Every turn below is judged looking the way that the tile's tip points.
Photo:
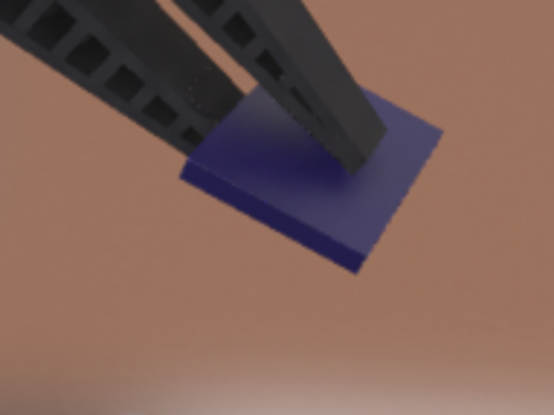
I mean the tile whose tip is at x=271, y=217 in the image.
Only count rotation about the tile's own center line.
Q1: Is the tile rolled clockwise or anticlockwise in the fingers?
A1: Clockwise
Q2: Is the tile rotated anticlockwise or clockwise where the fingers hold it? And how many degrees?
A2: Clockwise, 18°
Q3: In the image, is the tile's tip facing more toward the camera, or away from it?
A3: Toward
